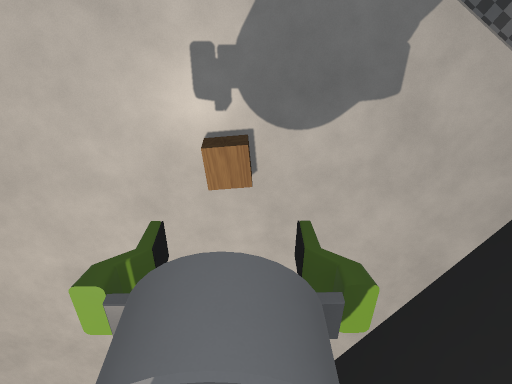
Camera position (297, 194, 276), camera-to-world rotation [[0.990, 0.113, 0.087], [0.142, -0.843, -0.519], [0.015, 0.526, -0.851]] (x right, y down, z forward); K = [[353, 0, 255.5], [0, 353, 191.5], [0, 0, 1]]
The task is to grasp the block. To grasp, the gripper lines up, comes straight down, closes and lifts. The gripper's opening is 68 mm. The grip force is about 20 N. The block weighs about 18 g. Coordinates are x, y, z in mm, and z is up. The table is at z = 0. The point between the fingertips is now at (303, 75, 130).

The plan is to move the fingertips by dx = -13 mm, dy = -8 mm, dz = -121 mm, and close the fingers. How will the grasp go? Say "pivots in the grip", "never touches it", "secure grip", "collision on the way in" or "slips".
secure grip
